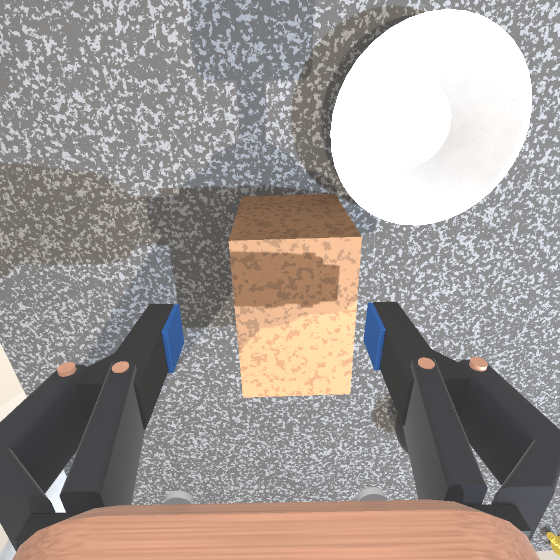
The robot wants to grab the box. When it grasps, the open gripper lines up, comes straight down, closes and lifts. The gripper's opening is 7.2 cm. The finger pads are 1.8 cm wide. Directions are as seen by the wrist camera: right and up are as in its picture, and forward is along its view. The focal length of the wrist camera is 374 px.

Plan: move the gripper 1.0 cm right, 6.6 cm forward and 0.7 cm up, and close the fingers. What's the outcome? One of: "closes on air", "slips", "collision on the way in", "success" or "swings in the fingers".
success

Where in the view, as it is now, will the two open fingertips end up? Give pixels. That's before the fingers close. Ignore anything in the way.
(230, 298) and (357, 297)

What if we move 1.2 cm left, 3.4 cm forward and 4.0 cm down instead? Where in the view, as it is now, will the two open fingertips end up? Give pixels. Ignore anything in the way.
(175, 398) and (323, 396)

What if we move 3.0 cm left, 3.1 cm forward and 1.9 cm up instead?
(135, 276) and (287, 274)

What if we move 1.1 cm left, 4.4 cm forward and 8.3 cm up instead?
(182, 150) and (323, 149)

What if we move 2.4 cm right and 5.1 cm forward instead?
(252, 312) and (388, 310)

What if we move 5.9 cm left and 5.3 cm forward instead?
(97, 311) and (232, 310)

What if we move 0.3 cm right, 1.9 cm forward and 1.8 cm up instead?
(199, 278) and (361, 277)

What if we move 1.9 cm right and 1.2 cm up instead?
(231, 293) and (414, 292)

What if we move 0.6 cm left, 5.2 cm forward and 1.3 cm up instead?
(196, 286) and (331, 285)
